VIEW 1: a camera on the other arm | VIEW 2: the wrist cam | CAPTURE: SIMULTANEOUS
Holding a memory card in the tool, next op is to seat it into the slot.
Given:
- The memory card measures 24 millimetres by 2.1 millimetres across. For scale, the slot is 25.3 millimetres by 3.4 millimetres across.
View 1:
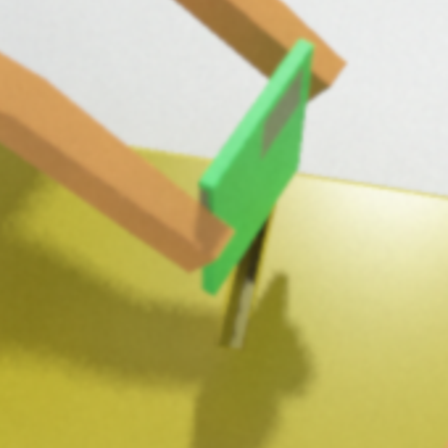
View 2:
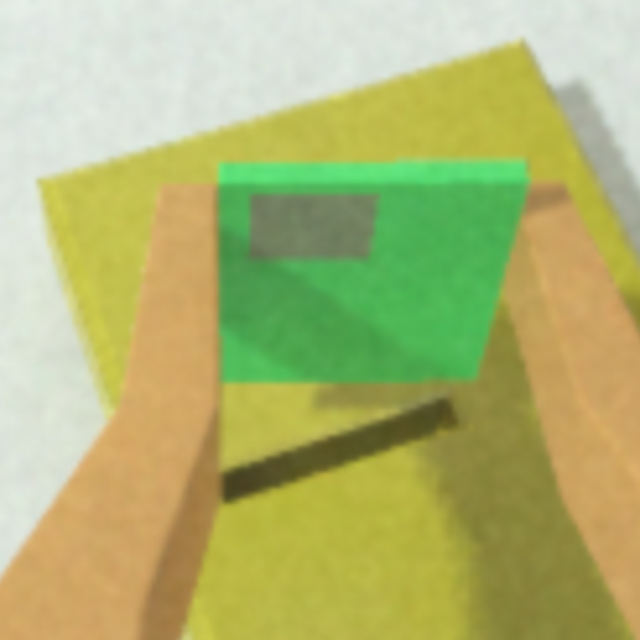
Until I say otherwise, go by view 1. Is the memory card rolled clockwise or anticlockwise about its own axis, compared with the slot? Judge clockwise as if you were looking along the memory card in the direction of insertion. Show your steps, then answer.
Across its leading end, its midline runs from (245, 224) to (257, 231)
Matched to the slot, that would run from (244, 226) to (258, 229)
So it's rolled about 19° clockwise
So: clockwise

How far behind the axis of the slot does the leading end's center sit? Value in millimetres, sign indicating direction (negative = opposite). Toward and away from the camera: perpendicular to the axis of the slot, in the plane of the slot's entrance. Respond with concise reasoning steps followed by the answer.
View 1: leading end at (251, 228), slot at (246, 270)
View 2: leading end at (345, 373), slot at (339, 447)
Let g be the gap along the axis, d the offset away from view 1's camera, and s the offset to the right in view 1
s ≈ 1.4 mm
In view 1 it looks 6.0 mm out along the axis: 0.45 g + 0.89 d - 0.01 s = 6.0
In view 2 it looks 6.8 mm out along the axis: 0.38 g - 0.68 d + 0.63 s = 6.8
Solving: g = 14.5 mm, d = -0.6 mm
So: -0.6

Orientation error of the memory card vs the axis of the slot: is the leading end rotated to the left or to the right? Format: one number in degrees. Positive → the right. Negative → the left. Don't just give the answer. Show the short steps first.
Leading end at (251, 228)
30 mm back along its center line: (257, 118)
If it were straight, that would be at (241, 110)
The difference has a component of 15.0 px to the right
At about 8.17 px/mm, that's 15.0 / 8.17 = 1.8 mm
Its rear end leans asin(1.8 / 30) = 3° that way, so its leading end points to the left
So: -3

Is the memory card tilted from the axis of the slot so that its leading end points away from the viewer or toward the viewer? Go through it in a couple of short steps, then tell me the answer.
If it were straight, the memory card would be seen about 29° from end-on
It's seen about 26° from end-on
Its rear end leans 29 - 26 = 3° toward the viewer, so its leading end points away from the viewer
So: away
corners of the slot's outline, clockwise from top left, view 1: (252, 198), (272, 202), (240, 346), (218, 343)
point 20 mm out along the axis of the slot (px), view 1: (239, 206)
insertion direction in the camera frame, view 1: [-0.09, 0.53, 0.84]
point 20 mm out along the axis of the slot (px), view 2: (354, 363)
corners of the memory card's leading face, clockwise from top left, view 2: (215, 364), (473, 361), (475, 381), (215, 384)
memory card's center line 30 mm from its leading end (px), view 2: (373, 186)
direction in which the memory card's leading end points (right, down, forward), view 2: [0.00, 0.64, 0.76]
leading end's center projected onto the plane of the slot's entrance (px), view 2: (335, 433)
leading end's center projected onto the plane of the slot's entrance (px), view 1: (255, 273)

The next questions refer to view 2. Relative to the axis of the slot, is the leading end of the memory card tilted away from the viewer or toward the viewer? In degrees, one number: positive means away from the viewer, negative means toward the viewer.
-4

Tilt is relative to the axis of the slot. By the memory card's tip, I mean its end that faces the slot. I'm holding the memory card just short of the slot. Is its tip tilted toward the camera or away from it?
Toward the camera.
